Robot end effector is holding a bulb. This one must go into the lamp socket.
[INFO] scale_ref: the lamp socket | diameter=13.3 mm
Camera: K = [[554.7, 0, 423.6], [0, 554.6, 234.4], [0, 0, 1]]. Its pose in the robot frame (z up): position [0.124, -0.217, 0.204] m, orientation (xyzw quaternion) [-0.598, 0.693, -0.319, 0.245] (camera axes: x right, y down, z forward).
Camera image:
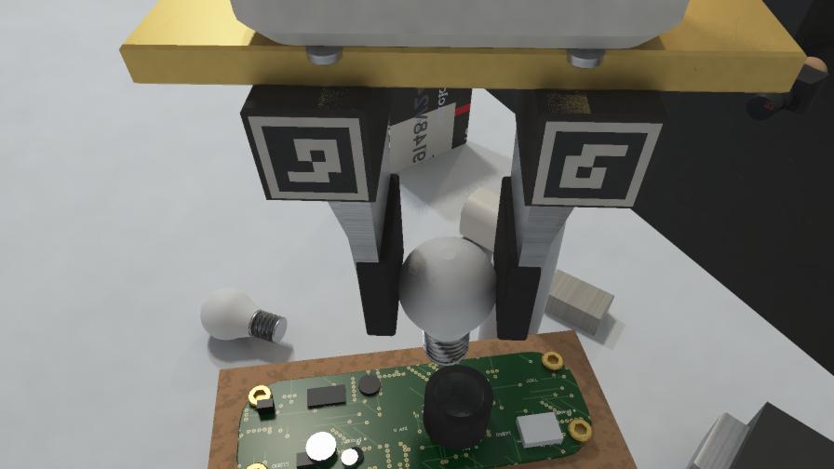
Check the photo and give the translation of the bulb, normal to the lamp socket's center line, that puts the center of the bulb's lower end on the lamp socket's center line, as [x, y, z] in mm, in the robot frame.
[-6.8, -3.1, 0.0]
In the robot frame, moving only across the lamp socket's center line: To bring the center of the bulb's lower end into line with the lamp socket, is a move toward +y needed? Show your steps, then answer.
Move to the right ≈ 5.1 mm, along [-0.31, -0.95, 0.00]
Move away from the viewer ≈ -5.5 mm, along [0.95, -0.31, 0.00]
y: 5.1 × -0.95 + -5.5 × -0.31 = -3.1 mm
=> No
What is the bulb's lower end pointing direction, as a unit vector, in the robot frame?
[0.07, -0.07, -1.00]
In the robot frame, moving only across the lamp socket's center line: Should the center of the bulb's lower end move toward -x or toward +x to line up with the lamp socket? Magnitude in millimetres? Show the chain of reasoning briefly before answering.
Move to the right ≈ 5.1 mm, along [-0.31, -0.95, 0.00]
Move away from the viewer ≈ -5.5 mm, along [0.95, -0.31, 0.00]
x: 5.1 × -0.31 + -5.5 × 0.95 = -6.8 mm
=> -x, 6.8 mm
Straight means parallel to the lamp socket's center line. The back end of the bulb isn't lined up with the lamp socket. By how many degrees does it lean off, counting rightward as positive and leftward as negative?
-3°
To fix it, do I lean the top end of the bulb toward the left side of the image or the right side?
Right side
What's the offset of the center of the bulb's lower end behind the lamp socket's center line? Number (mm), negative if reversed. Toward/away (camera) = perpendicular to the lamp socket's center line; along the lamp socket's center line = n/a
5.5
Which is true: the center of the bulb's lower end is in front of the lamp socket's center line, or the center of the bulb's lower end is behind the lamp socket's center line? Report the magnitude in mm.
Behind, 5.5 mm
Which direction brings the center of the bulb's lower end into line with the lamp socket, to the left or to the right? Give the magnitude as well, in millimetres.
Right, 5.1 mm
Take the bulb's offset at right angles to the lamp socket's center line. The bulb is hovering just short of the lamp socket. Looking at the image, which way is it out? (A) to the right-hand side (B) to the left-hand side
B
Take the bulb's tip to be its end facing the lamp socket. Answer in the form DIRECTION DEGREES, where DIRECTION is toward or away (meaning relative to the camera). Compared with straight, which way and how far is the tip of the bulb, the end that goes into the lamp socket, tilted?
away 5
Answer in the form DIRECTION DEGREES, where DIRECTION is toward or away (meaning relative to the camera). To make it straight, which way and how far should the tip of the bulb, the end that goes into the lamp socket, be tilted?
toward 5
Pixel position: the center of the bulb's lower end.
(445, 346)
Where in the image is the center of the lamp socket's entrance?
(459, 393)
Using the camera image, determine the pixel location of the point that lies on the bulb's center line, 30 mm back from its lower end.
(447, 274)
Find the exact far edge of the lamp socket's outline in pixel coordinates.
(461, 372)
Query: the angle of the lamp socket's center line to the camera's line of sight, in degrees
32°
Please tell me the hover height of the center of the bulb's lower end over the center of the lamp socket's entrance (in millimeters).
12.2 mm
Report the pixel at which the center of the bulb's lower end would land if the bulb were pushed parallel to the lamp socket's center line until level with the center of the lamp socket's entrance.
(442, 373)
